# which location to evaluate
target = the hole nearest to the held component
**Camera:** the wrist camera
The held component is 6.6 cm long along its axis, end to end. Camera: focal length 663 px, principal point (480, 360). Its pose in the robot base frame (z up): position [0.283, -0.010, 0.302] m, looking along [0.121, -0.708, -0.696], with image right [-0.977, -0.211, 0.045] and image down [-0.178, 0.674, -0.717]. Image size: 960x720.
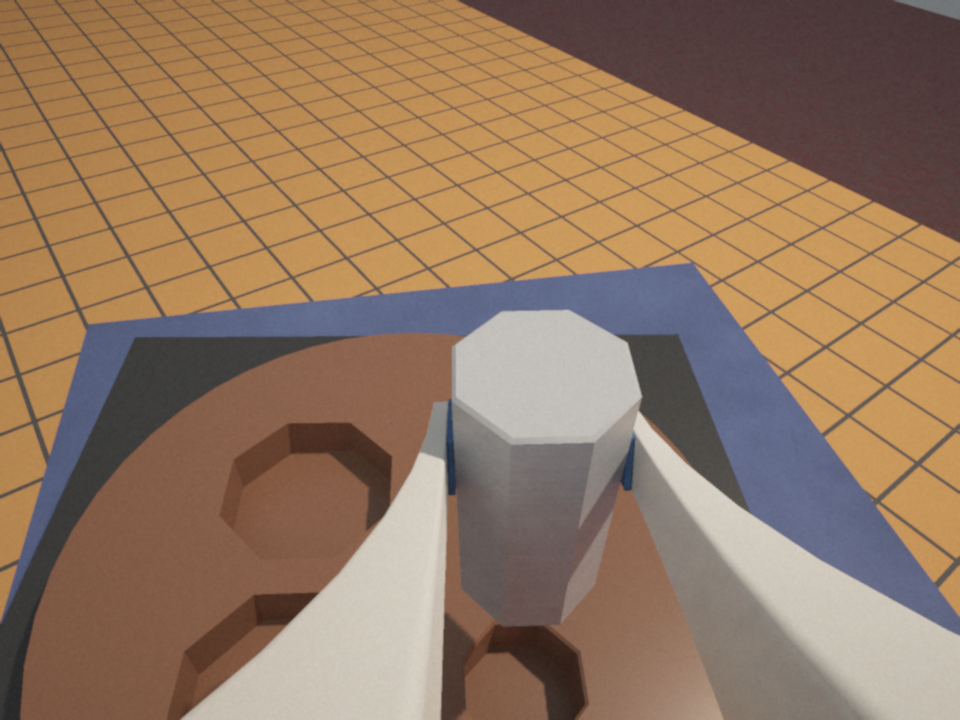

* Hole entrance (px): (523, 679)
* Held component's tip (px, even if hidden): (525, 563)
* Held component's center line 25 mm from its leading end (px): (531, 504)
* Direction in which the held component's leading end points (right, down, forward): [0.00, 0.71, 0.71]
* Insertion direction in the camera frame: [-0.04, 0.72, 0.70]
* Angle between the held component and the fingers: 64.5°
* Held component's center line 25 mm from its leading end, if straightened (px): (536, 503)
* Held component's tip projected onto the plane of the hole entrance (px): (511, 642)

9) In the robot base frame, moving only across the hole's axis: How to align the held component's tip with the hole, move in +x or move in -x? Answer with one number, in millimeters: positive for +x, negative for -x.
-5

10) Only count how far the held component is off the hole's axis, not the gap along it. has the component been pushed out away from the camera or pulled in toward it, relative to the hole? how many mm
pushed out away from the camera, 9 mm

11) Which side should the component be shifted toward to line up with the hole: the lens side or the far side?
the lens side

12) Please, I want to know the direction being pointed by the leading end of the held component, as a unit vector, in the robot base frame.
[-0.05, -0.02, -1.00]

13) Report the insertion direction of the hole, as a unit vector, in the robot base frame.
[0.00, 0.00, -1.00]

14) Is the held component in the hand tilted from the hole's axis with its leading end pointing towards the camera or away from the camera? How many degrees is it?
1.4° away

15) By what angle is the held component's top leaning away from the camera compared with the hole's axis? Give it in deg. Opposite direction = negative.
-1.4

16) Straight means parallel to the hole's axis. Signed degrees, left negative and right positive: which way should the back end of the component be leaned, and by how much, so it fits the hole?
+2.5°

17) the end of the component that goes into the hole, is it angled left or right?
right

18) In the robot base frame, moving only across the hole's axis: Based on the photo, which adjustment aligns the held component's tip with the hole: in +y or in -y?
+y
